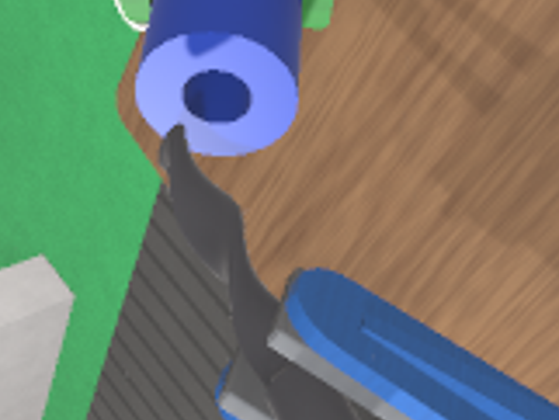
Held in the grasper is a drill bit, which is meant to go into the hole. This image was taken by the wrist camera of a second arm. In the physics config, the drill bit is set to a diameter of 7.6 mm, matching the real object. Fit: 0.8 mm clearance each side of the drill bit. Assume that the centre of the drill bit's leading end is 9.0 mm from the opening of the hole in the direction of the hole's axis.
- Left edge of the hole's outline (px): [181, 91]
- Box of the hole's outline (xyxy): [181, 70, 252, 123]
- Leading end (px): [171, 146]
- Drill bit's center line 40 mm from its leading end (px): [306, 399]
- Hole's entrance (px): [216, 97]
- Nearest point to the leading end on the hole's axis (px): [210, 145]

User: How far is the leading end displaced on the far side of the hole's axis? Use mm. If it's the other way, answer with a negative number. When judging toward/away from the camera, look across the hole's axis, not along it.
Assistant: 1

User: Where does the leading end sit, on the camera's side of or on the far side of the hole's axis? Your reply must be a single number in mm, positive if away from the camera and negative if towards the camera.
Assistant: 1
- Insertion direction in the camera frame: [0.02, -0.74, 0.67]
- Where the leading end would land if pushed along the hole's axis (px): [179, 98]
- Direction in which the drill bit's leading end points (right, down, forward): [-0.43, -0.71, 0.56]
